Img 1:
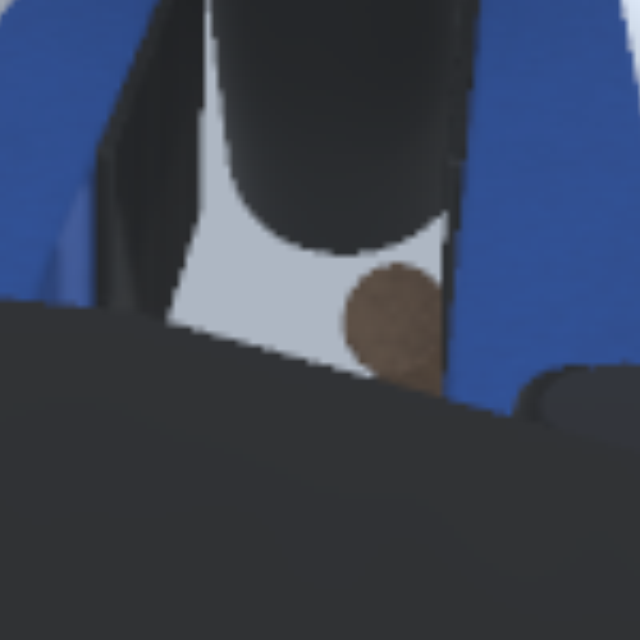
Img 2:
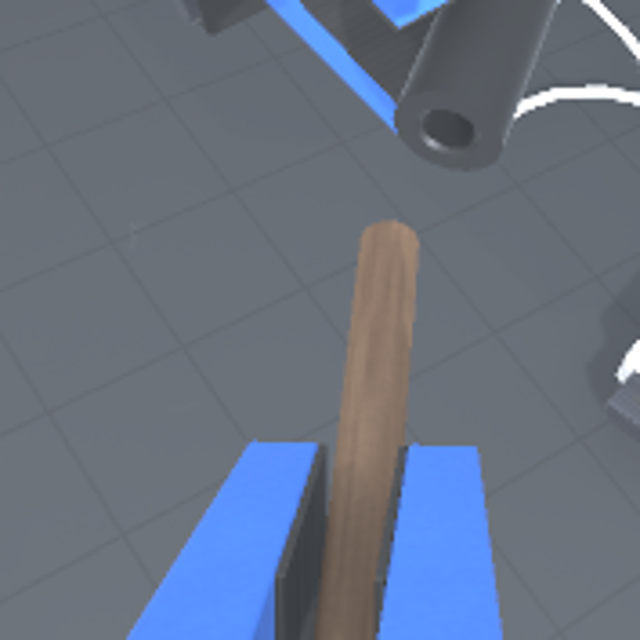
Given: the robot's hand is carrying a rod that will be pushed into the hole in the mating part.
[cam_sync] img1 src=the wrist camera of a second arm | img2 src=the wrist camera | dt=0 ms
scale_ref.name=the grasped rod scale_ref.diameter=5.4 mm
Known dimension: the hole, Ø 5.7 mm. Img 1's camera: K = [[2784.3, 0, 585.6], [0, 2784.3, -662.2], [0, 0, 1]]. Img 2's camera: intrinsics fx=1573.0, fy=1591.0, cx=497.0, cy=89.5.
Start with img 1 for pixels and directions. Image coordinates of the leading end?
[394, 318]

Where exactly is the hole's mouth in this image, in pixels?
[350, 142]

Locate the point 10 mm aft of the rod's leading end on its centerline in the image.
[437, 358]

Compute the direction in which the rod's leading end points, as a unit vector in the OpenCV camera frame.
[-0.17, -0.51, -0.84]

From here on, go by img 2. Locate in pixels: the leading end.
[389, 243]

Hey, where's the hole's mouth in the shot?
[447, 132]

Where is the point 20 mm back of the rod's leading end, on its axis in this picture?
[373, 411]

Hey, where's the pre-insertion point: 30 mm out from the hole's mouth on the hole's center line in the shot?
[343, 388]

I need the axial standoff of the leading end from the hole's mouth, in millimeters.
15.5 mm

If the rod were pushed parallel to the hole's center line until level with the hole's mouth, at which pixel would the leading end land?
[440, 119]

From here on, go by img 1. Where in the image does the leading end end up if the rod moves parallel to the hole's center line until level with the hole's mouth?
[386, 155]

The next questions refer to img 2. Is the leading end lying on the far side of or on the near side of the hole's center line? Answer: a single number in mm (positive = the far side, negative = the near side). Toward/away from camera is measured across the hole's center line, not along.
-1.5

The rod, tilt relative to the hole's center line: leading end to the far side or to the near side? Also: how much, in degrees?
far side, 15°

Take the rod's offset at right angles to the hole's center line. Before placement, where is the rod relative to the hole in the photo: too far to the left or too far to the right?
It's too far to the left.

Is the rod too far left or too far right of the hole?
left

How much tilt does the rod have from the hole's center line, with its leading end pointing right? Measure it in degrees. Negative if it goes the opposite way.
-12

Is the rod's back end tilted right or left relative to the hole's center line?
right
